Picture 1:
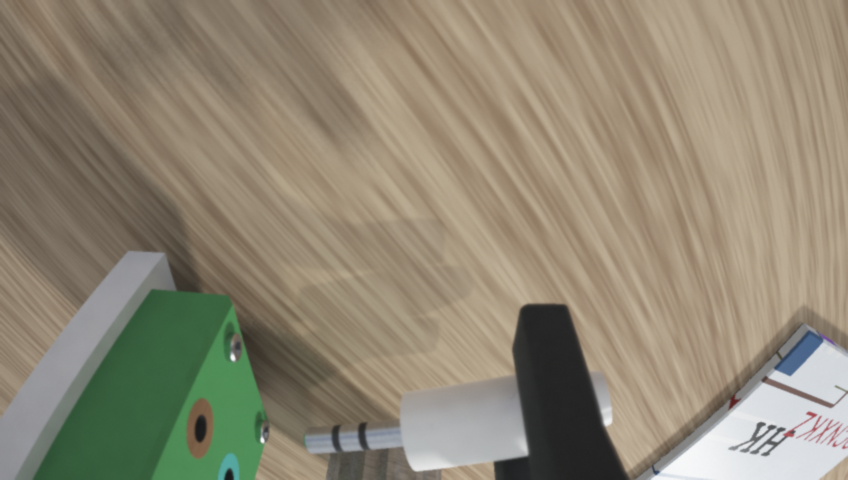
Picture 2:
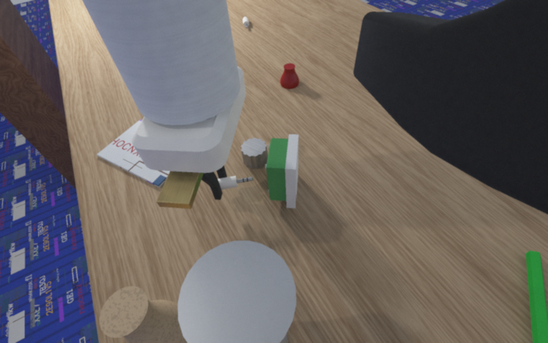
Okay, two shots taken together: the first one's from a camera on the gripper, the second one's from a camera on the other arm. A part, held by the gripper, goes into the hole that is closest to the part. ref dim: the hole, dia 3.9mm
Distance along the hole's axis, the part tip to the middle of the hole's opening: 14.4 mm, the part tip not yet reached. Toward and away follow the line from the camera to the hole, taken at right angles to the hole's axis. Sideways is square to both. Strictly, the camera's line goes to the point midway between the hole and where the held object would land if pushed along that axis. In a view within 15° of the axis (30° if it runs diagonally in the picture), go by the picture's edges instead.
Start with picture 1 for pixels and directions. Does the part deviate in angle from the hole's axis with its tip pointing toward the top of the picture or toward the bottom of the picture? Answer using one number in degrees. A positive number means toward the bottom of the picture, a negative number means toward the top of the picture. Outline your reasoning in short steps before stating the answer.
Tip at [307, 440]
30 mm back along its center line: [545, 410]
If it were straight, that would be at [540, 448]
The difference has a component of 35.4 px toward the top of the picture
At about 7.97 px/mm, that's 35.4 / 7.97 = 4.4 mm
Its back end leans asin(4.4 / 30) = 8° that way, so its tip points toward the bottom of the picture
Answer: 8
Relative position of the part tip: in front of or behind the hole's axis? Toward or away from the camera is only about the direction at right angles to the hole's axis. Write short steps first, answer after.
Picture 1: tip at [307, 440], hole at [200, 428]
Picture 2: tip at [252, 178], hole at [269, 180]
Let g be the gap along the axis, d the offset away from picture 1's camera, and s the offset downward in picture 1
s ≈ -0.3 mm
In picture 1 it looks 13.8 mm out along the axis: 0.9 g + 0.43 d = 13.8
In picture 2 it looks 14.0 mm out along the axis: 0.99 g - 0.12 d + 0.04 s = 14.0
Solving: g = 14.4 mm, d = 2.0 mm
Answer: behind
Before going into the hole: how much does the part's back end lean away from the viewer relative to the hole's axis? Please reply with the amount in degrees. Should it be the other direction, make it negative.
-14
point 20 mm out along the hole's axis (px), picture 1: [348, 446]
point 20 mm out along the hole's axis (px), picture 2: [245, 178]
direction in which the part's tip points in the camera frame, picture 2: [0.98, -0.17, 0.07]
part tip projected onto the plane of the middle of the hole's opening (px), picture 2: [269, 179]
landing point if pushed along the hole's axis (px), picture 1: [206, 427]
